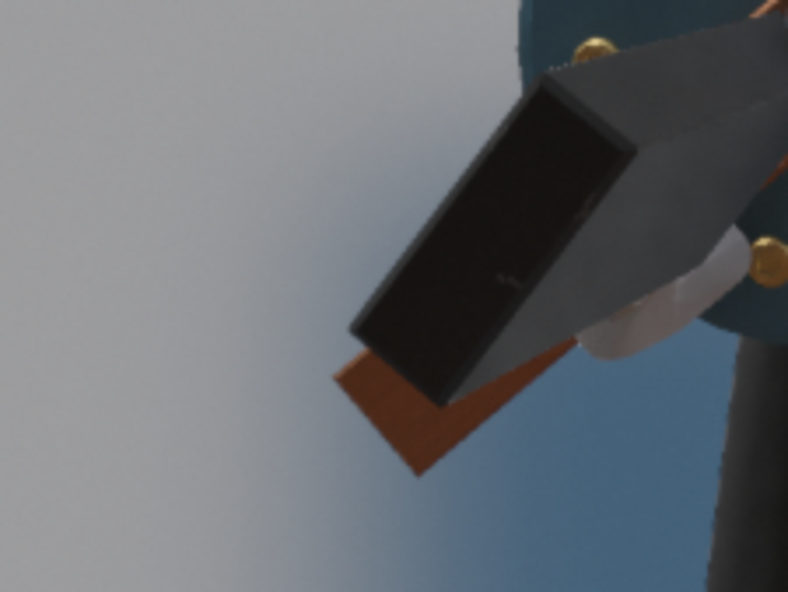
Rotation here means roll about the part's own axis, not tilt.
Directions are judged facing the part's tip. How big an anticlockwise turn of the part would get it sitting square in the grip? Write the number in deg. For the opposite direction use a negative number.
-12

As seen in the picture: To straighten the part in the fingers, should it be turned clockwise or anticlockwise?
clockwise

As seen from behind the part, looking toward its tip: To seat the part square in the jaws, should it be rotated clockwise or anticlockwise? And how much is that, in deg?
anticlockwise, 12°
